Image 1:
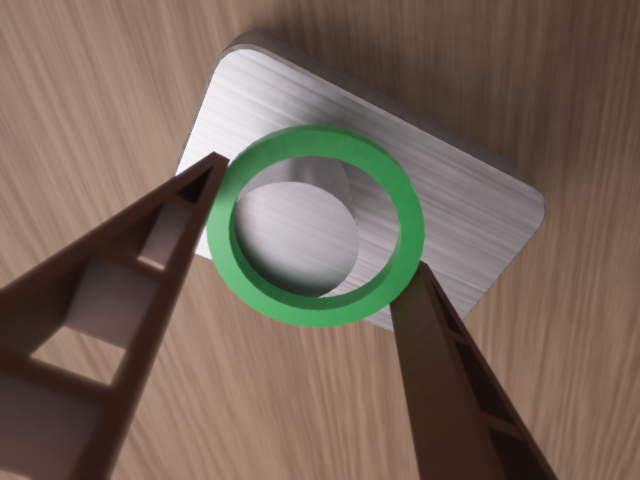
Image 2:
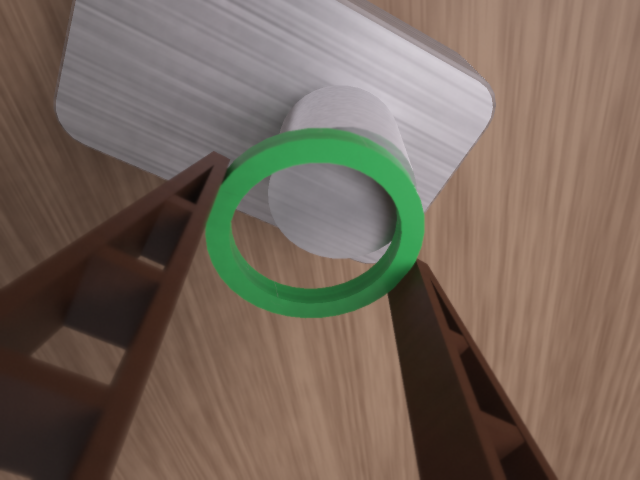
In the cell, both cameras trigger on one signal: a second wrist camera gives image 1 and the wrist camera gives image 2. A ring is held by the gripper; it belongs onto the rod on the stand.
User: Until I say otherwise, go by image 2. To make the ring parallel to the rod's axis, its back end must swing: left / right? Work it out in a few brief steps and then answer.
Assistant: Leading end at (314, 226)
10 mm back along its center line: (318, 261)
If it were straight, that would be at (313, 259)
The difference has a component of 4.9 px right
At about 6.22 px/mm, that's 4.9 / 6.22 = 0.8 mm
Its back end leans asin(0.8 / 10) = 5° that way, so its leading end points left
=> Left

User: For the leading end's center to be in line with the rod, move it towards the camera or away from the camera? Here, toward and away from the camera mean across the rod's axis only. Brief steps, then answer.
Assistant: Image 2: leading end at (314, 226), rod at (341, 198)
Image 1: leading end at (315, 228), rod at (289, 246)
Let g be the gap along the axis, d the offset away from image 2's camera, and s the offset to the right in image 2
s ≈ -4.8 mm
In image 2 it looks 4.7 mm out along the axis: 0.48 g + 0.88 d + 0.05 s = 4.7
In image 1 it looks -3.4 mm out along the axis: 0.51 g - 0.86 d + 0.08 s = -3.4
Solving: g = 1.9 mm, d = 4.6 mm
=> Towards

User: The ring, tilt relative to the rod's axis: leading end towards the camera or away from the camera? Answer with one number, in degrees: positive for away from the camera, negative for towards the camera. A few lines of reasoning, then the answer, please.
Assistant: If it were straight, the ring would be seen about 32° from end-on
It's seen about 35° from end-on
Its back end leans 35 - 32 = 3° away from the camera, so its leading end points towards the camera
=> -3

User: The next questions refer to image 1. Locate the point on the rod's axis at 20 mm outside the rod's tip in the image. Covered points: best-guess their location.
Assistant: (286, 313)

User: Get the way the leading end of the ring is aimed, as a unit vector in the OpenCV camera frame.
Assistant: [0.06, -0.47, 0.88]

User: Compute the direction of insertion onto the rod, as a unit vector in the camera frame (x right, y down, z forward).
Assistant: [-0.02, -0.51, 0.86]

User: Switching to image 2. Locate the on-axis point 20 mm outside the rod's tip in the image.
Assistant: (345, 266)

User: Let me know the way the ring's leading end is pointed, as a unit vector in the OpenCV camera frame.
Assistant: [-0.06, -0.60, 0.80]

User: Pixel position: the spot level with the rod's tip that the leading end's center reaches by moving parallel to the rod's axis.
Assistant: (314, 221)

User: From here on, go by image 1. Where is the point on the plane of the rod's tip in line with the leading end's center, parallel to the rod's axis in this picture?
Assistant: (315, 223)

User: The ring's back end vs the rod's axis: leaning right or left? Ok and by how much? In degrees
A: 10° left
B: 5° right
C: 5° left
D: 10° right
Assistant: C

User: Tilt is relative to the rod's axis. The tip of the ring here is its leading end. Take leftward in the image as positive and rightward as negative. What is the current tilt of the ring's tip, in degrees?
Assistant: -5°

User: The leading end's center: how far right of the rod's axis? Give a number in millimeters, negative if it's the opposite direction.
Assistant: 4.6

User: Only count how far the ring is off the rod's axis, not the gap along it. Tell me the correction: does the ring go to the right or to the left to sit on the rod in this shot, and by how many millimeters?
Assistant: To the left, 4.6 millimeters
